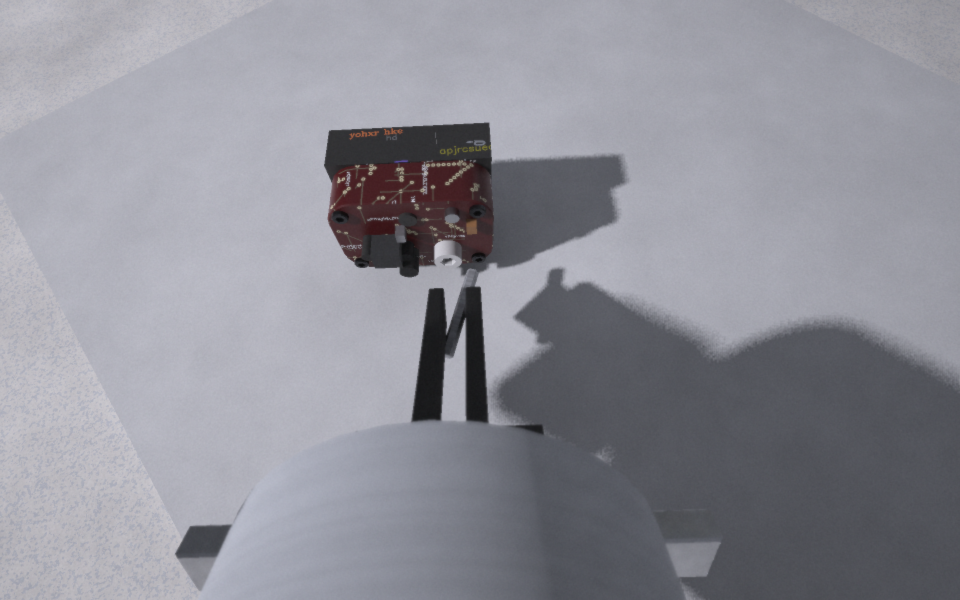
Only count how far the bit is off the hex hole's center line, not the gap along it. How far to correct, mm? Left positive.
8.9 mm
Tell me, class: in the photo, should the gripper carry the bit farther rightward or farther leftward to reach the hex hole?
It should carry it farther leftward.
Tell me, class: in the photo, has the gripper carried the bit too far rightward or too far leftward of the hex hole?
It has carried it too far rightward.
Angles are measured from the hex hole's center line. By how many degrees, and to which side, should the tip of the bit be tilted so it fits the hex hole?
16.9° to the left
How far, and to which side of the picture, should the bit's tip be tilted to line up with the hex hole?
16.9° to the left
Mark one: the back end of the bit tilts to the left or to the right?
left
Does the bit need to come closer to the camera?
No.
